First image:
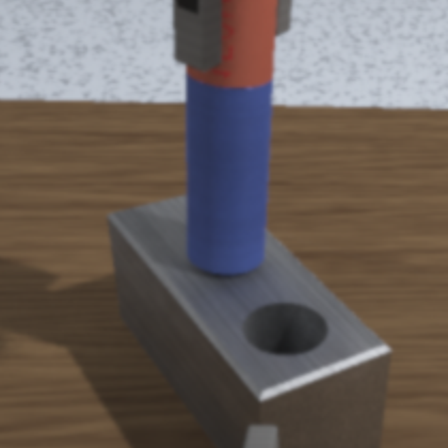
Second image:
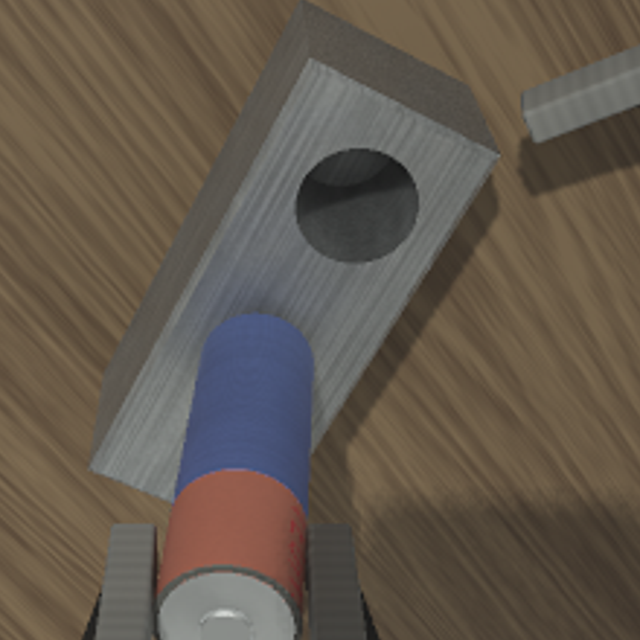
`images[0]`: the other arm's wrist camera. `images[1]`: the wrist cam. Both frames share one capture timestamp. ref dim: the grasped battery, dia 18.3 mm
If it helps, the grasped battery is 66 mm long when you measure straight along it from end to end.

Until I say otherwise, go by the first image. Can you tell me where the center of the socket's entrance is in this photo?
(285, 328)
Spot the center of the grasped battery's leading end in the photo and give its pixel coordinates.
(226, 255)
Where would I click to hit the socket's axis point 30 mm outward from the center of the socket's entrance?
(287, 209)
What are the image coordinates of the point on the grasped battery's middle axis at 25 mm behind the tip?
(227, 158)
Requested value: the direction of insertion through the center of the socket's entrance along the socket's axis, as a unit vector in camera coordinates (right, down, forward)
[-0.09, 0.77, 0.63]
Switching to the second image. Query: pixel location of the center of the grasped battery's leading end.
(257, 362)
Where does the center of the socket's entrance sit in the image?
(357, 207)
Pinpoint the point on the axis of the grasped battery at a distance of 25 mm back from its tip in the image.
(247, 447)
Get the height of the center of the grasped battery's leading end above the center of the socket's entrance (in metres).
0.0007
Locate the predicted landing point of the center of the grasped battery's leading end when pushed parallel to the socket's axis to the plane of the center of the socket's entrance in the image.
(257, 360)
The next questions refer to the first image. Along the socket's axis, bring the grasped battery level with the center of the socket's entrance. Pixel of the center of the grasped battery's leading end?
(226, 257)
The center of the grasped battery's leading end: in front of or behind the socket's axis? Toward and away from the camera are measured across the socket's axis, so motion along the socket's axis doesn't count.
behind
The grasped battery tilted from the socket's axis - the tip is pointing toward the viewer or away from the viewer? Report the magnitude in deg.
3° toward
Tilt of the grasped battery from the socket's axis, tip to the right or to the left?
left
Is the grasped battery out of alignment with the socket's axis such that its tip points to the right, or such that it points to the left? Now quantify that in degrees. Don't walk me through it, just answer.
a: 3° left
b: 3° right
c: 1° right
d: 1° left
a
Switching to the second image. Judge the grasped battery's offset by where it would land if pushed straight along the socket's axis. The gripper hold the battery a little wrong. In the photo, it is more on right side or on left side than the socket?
Left side
